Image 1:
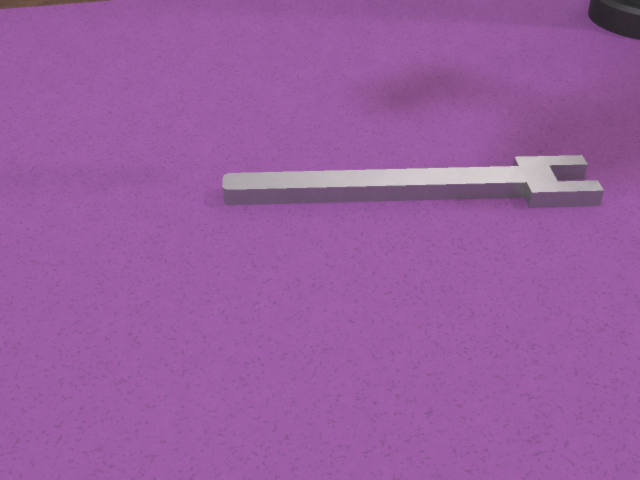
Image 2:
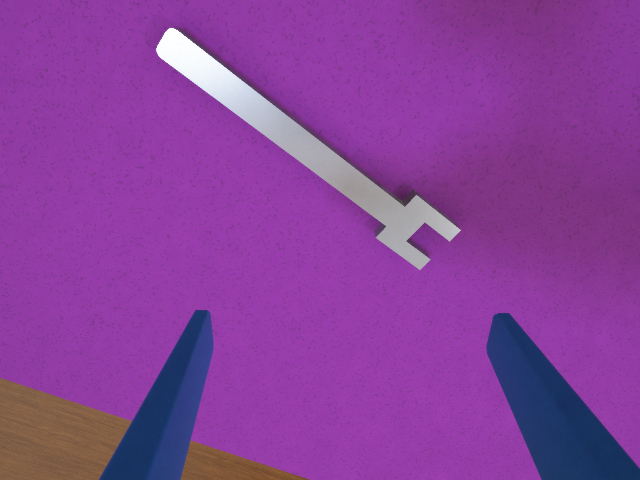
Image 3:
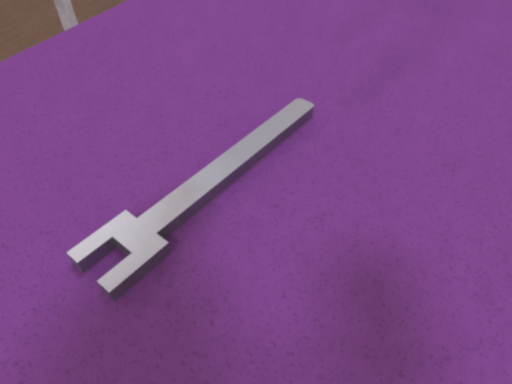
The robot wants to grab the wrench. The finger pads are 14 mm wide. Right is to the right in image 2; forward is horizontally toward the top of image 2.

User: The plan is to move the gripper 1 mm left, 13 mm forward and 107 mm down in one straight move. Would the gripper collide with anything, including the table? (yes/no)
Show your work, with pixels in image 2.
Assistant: Path of the gripper's tip: (351, 330) to (333, 159)
Height above the table: 147 mm to 40 mm
Nothing is in the way.
Answer: no

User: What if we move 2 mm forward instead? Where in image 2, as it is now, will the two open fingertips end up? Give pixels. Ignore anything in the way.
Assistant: (211, 322) and (491, 325)

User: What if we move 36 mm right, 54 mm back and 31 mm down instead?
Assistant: (337, 390) and (532, 391)

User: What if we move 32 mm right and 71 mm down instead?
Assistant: (325, 216) and (509, 219)

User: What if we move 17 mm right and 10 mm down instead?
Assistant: (279, 306) and (538, 308)

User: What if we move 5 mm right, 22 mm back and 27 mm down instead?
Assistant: (247, 329) and (466, 331)
